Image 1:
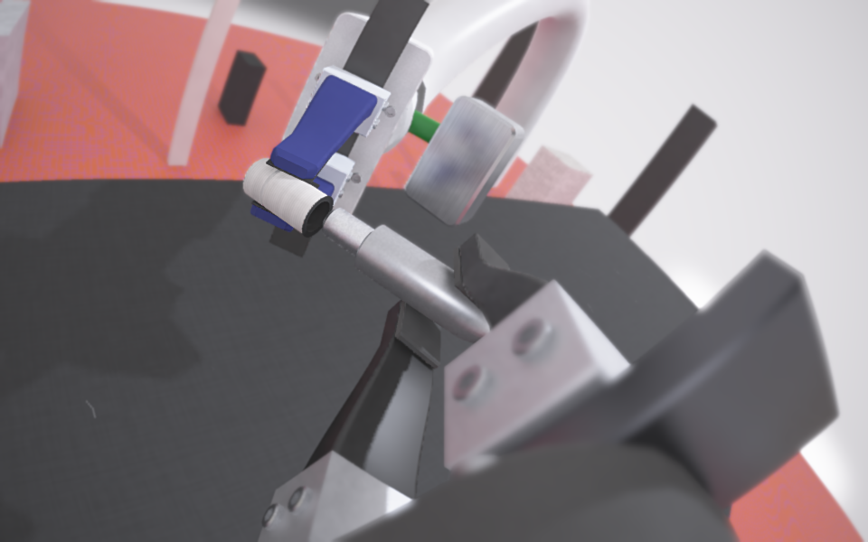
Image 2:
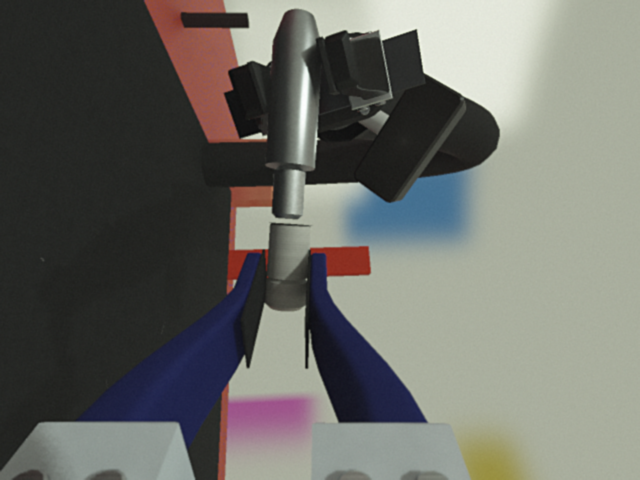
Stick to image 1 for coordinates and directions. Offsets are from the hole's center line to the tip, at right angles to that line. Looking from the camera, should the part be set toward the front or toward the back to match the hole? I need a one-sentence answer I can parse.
It should be set toward the front.
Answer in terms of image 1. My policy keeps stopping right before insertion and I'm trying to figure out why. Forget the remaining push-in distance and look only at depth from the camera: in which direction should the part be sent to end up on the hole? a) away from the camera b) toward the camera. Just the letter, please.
b
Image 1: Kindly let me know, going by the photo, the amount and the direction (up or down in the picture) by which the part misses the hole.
Up, 1 mm
